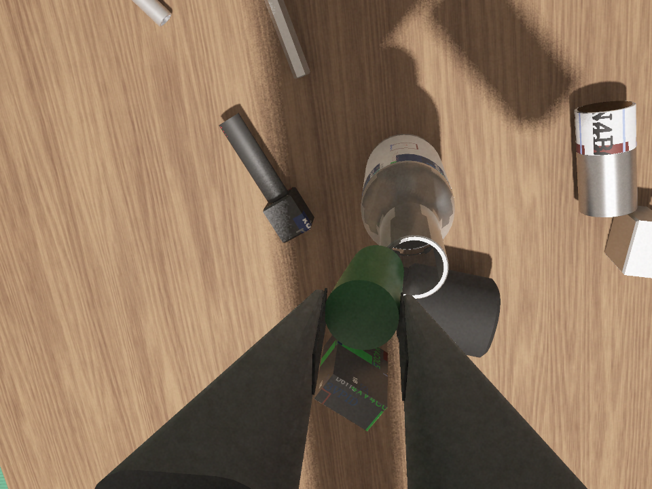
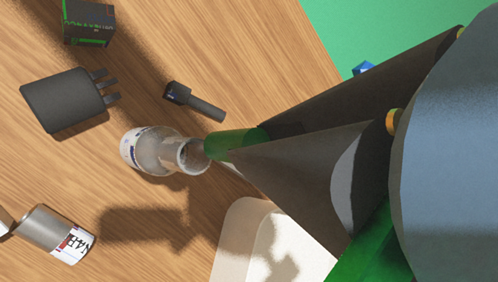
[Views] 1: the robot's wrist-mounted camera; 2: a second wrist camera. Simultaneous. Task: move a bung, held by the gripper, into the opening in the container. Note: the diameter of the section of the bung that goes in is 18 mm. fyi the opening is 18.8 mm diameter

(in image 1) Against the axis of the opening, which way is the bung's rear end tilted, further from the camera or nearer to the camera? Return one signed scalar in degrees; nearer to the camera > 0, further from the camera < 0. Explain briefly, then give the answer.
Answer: If it were straight, the bung would be seen about 23° from end-on
It's seen about 20° from end-on
Its rear end leans 23 - 20 = 3° nearer to the camera, so its tip points further from the camera
Answer: +3

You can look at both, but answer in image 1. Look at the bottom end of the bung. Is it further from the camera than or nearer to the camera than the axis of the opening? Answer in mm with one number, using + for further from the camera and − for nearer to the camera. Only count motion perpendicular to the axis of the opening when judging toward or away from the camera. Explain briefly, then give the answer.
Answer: Image 1: tip at x=376, y=270, opening at x=413, y=268
Image 2: tip at x=215, y=145, opening at x=195, y=156
Let g be the gap along the axis, d the offset away from image 1's camera, and s the offset to the right in image 1
s ≈ -11.4 mm
In image 1 it looks -0.2 mm out along the axis: 0.38 g + 0.92 d + 0.07 s = -0.2
In image 2 it looks 10.3 mm out along the axis: 0.4 g - 0.72 d - 0.57 s = 10.3
Solving: g = 6.1 mm, d = -1.9 mm
Answer: -1.9

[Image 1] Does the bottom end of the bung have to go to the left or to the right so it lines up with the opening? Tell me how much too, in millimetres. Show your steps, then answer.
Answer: Tip at x=376, y=270, opening at x=413, y=268
Gap along the axis ≈ 6.2 mm
Pushed straight in, it lands at x=377, y=263
Its miss has a component of 36.3 px to the left
Scale that way ≈ 3.19 px/mm
Offset = 36.3 / 3.19 = 11.4 mm
Answer: 11.4 mm right

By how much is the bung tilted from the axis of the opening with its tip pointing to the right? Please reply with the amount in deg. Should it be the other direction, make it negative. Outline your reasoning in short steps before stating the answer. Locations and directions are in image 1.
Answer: Tip at x=376, y=270
30 mm back along its center line: x=363, y=307
If it were straight, that would be at x=374, y=314
The difference has a component of 10.7 px to the left
At about 3.83 px/mm, that's 10.7 / 3.83 = 2.8 mm
Its rear end leans asin(2.8 / 30) = 5° that way, so its tip points to the right
Answer: +5

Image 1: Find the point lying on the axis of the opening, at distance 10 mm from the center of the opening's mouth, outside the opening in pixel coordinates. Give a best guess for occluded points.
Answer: x=414, y=280

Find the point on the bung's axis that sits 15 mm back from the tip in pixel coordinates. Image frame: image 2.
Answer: x=231, y=146

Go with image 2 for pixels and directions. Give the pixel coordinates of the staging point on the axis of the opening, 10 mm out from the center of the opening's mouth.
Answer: x=202, y=157

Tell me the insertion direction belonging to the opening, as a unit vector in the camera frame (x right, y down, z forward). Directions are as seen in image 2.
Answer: [-0.56, -0.02, 0.83]

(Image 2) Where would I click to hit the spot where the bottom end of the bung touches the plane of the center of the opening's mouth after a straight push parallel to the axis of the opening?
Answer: x=211, y=145
